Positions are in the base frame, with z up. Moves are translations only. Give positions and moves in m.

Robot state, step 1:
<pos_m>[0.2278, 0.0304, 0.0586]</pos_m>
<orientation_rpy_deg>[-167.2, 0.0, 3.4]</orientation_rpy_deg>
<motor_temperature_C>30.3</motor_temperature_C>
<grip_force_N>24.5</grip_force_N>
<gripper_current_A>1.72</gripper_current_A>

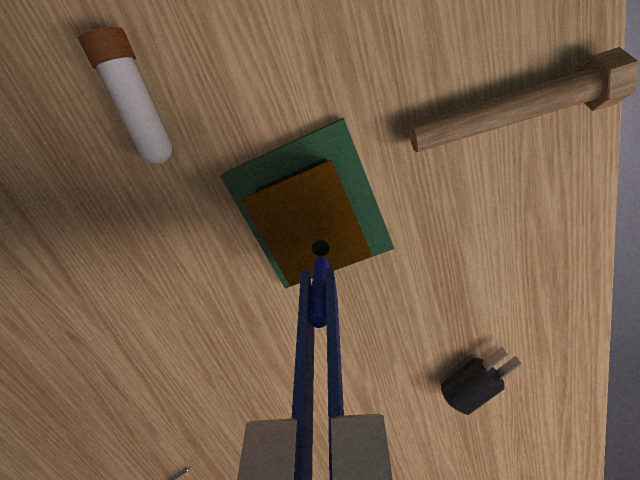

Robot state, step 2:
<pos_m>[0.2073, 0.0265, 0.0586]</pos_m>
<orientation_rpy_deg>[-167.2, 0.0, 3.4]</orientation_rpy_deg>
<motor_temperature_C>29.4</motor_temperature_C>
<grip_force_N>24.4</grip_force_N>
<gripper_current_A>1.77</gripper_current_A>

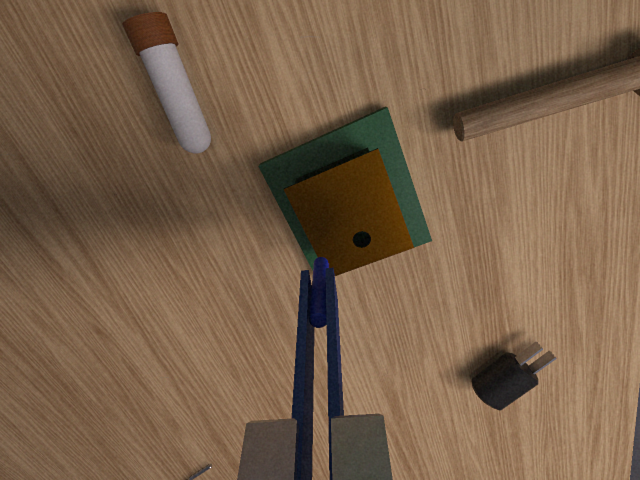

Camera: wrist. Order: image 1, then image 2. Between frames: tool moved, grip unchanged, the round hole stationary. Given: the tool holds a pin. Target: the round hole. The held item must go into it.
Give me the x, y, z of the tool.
[0.2073, 0.0265, 0.0586]
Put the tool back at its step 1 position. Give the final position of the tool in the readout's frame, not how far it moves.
[0.2278, 0.0304, 0.0586]
